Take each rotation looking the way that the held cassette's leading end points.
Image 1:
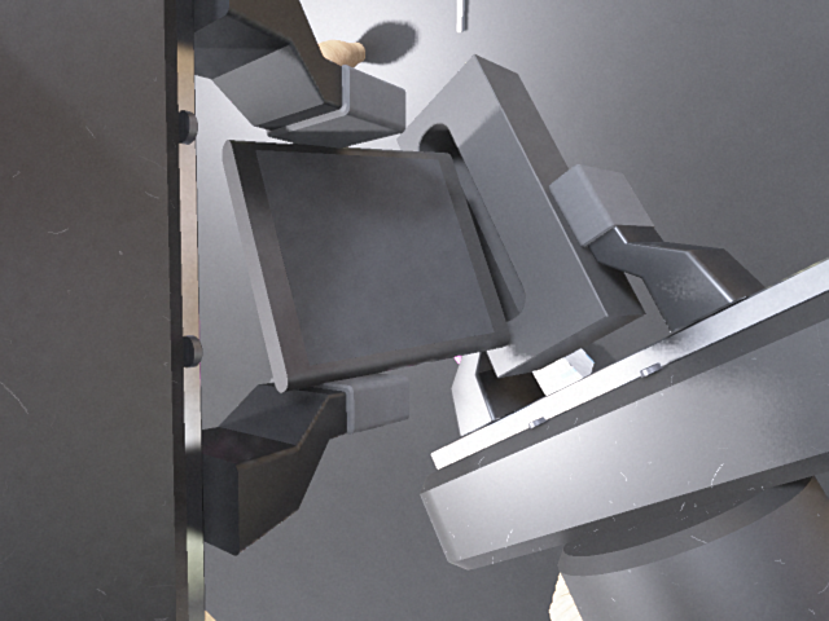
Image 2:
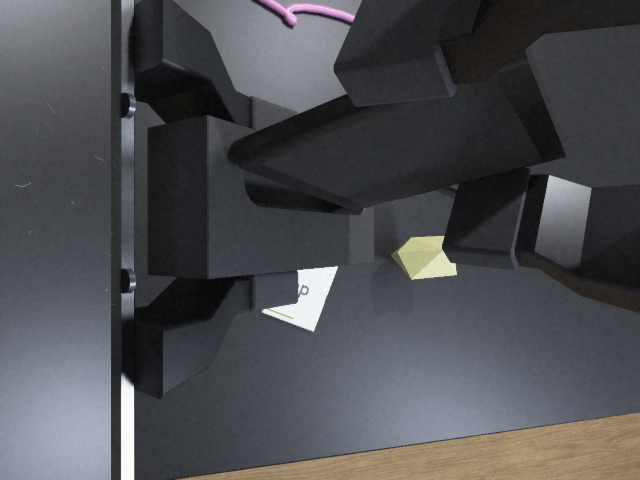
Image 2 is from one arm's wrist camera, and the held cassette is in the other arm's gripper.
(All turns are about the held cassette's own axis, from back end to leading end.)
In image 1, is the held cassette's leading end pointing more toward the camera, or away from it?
away
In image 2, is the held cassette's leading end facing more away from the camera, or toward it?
away
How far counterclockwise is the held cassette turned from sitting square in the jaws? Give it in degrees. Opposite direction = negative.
+20.1
